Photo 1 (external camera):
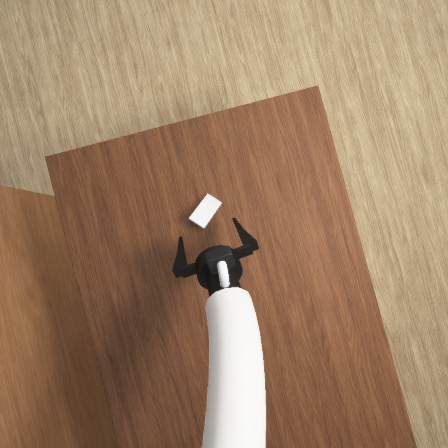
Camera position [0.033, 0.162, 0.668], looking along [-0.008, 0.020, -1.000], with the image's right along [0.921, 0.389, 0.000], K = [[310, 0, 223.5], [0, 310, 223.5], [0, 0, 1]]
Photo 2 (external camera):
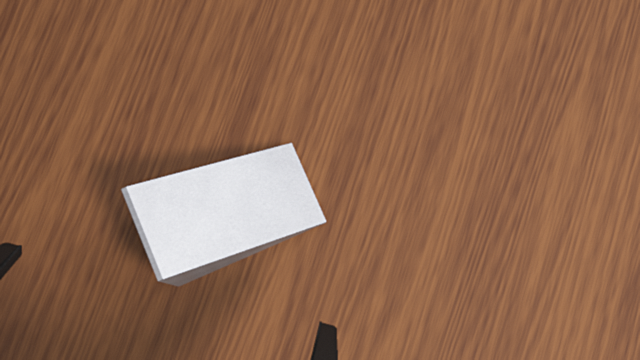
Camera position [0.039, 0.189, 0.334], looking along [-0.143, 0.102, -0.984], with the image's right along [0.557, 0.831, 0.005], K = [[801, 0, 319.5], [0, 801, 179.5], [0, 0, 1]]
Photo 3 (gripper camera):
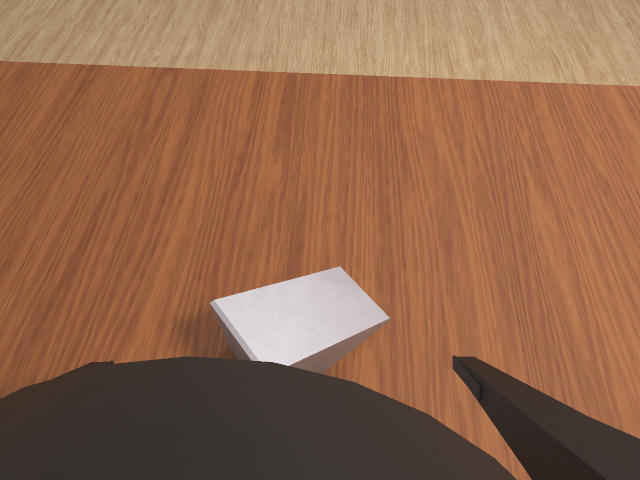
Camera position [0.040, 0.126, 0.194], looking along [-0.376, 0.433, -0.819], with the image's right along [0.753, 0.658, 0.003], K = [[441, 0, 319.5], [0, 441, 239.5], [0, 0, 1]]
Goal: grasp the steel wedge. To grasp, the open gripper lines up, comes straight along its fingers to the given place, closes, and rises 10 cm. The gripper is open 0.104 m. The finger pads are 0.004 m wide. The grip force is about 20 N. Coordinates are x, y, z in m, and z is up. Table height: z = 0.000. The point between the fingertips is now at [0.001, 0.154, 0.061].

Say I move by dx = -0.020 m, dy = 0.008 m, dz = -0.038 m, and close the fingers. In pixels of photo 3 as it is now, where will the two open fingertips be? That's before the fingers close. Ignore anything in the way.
[138, 350] and [396, 346]

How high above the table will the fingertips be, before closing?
0.024 m

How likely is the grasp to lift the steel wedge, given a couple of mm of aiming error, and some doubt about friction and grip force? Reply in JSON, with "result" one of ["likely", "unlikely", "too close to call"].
{"result": "unlikely"}
